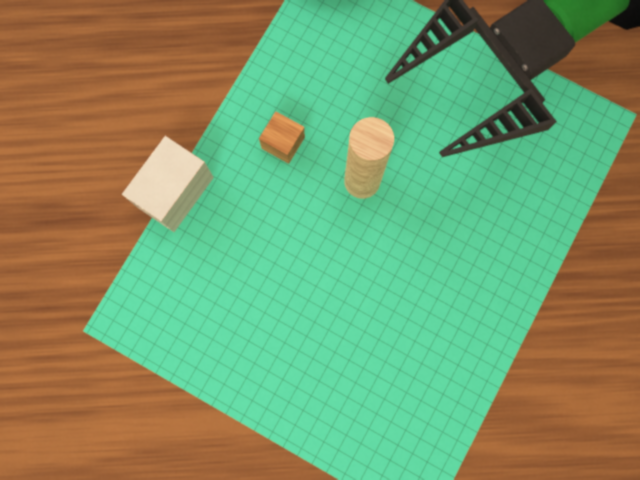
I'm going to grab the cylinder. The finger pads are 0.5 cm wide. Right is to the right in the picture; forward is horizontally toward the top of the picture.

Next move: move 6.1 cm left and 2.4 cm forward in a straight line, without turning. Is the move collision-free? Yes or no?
No
